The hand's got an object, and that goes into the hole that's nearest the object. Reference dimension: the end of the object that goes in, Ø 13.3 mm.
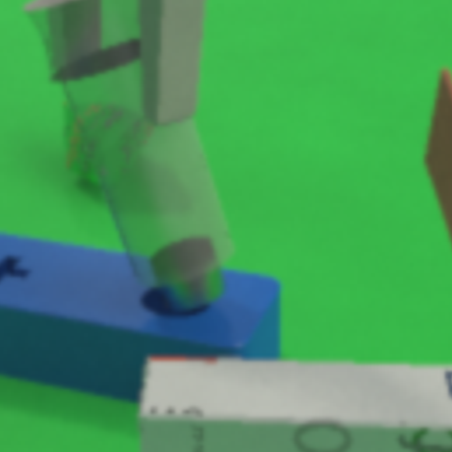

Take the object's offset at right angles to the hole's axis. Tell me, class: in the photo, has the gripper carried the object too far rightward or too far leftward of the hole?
It has carried it too far rightward.
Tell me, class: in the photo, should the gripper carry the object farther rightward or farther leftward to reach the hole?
It should carry it farther leftward.
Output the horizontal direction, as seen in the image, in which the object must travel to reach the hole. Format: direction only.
left
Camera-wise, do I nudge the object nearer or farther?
farther
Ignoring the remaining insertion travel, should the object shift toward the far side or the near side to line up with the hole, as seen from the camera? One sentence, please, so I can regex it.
It should shift toward the far side.
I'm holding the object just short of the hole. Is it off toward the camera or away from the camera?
It's off toward the camera.
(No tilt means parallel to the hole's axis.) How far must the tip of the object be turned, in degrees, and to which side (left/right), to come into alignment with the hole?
18 degrees, left
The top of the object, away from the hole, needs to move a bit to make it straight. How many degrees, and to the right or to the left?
18° to the right
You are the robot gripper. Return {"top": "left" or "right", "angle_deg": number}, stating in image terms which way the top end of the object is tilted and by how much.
{"top": "left", "angle_deg": 18}
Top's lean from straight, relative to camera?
8° away from the camera.
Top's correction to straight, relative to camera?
8° toward the camera.
